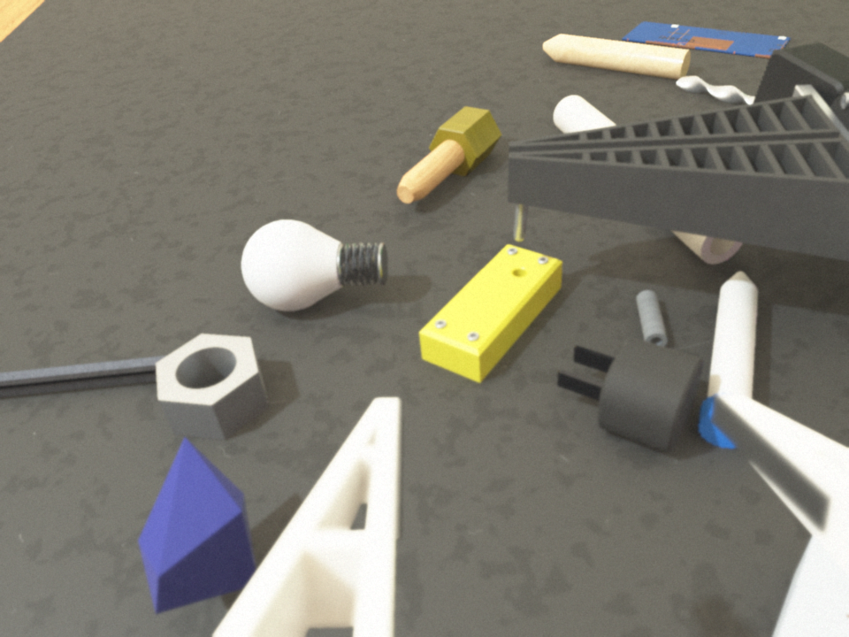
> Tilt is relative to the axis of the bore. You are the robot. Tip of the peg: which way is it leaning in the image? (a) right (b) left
b
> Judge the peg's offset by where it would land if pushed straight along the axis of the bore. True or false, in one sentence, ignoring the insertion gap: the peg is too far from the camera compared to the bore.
True, it is too far from the camera.
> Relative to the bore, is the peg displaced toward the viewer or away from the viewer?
Away from the viewer
